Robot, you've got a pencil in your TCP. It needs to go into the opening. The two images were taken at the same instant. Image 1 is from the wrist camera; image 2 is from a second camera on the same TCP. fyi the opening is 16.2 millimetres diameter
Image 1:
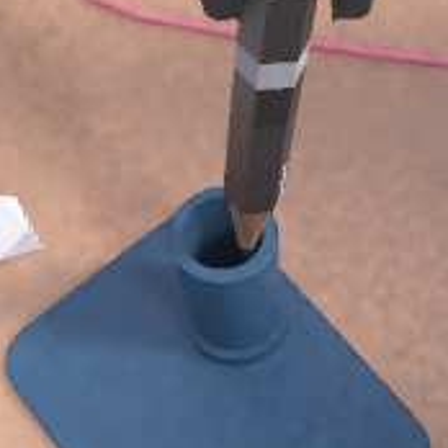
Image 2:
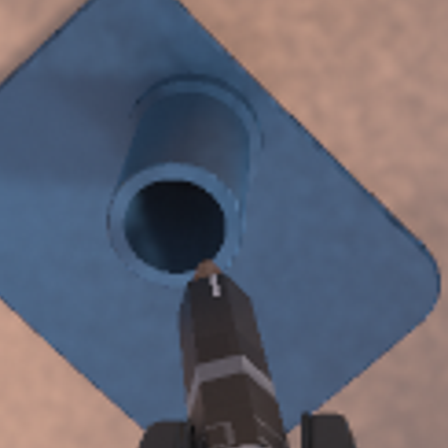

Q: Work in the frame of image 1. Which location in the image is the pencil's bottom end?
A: (244, 258)
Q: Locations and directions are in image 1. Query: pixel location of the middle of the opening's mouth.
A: (223, 232)
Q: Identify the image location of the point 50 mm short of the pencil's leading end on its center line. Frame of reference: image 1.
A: (267, 87)
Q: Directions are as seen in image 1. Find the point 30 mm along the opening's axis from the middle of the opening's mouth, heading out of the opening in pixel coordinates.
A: (209, 152)
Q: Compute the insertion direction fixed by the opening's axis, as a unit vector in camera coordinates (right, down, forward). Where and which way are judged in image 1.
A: [0.00, 0.26, 0.96]
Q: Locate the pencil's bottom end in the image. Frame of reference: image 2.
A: (205, 259)
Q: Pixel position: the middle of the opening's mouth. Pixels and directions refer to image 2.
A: (174, 226)
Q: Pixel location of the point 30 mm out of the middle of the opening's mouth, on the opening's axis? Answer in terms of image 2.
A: (157, 308)
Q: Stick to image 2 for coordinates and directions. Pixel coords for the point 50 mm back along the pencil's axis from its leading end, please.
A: (226, 378)
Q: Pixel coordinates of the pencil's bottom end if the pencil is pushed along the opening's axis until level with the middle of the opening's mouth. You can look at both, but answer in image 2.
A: (205, 259)
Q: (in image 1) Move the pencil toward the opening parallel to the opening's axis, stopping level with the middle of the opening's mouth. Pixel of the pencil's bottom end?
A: (245, 258)
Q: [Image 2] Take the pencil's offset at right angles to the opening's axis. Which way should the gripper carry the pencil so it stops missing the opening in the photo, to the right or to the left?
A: It should carry it to the left.
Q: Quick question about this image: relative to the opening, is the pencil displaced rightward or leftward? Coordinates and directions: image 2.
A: It's displaced rightward.
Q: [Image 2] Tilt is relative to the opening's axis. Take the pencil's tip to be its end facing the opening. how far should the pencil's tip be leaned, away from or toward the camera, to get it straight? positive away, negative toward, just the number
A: -7°
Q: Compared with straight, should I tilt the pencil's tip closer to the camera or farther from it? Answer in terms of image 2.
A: Closer to the camera.
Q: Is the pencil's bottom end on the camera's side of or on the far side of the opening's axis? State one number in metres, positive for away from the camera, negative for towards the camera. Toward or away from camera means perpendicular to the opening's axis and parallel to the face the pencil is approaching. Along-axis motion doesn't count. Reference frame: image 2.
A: 0.005
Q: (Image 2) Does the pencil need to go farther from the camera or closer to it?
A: Closer to the camera, by 5 mm.
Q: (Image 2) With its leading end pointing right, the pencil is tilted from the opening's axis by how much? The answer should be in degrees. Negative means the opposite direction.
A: -5
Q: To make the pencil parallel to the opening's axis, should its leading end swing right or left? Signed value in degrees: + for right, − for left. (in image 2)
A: 5
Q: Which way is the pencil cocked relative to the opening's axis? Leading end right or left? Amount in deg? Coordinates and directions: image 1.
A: Left, 8°
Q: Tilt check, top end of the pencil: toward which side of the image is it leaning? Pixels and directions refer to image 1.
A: Right
